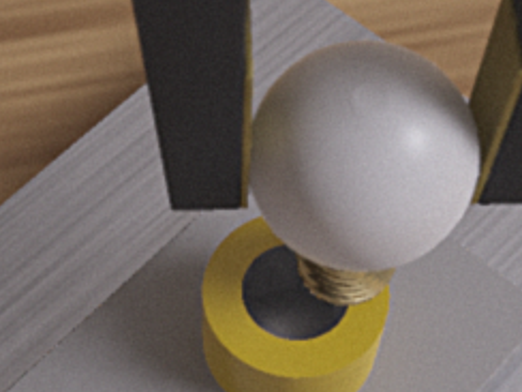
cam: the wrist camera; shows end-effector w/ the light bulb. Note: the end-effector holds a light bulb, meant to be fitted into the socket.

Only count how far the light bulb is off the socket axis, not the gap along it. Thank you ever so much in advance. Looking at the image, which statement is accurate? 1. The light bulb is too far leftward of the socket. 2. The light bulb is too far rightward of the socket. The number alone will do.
2

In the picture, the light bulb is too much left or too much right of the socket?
Too much right

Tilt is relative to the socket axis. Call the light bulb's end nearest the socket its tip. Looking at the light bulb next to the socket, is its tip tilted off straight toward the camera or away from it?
Its tip is tilted off away from the camera.

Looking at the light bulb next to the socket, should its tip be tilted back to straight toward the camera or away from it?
Its tip should be tilted back toward the camera.

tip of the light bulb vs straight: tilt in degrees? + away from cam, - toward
+6°

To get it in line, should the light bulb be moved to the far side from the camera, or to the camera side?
To the camera side, 3.9 mm.

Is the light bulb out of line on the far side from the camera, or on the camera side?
On the far side from the camera, 3.9 mm.
